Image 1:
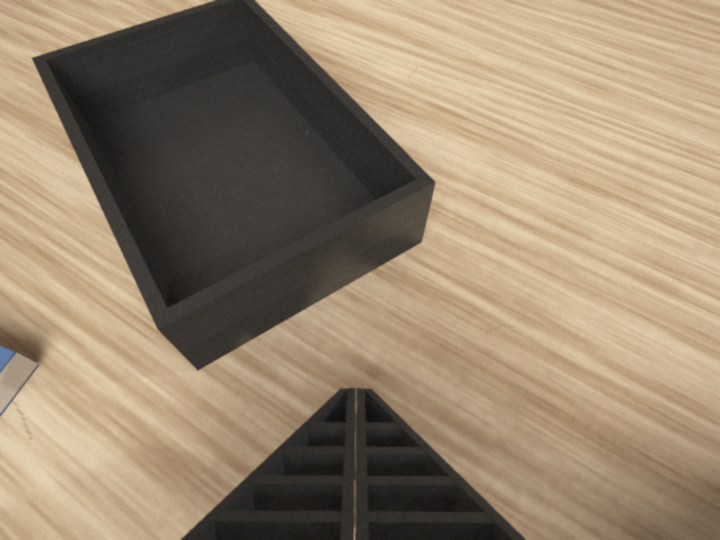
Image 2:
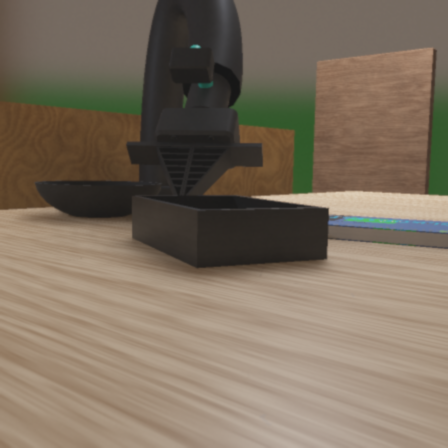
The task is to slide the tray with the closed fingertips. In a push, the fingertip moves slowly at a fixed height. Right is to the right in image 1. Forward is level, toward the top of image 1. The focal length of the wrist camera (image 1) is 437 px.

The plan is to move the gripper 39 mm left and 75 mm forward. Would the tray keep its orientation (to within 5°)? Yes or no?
Yes

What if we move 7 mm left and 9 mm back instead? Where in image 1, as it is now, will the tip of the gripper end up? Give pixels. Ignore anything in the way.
(326, 453)

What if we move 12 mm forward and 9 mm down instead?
(355, 376)

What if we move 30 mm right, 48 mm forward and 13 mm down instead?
(448, 269)
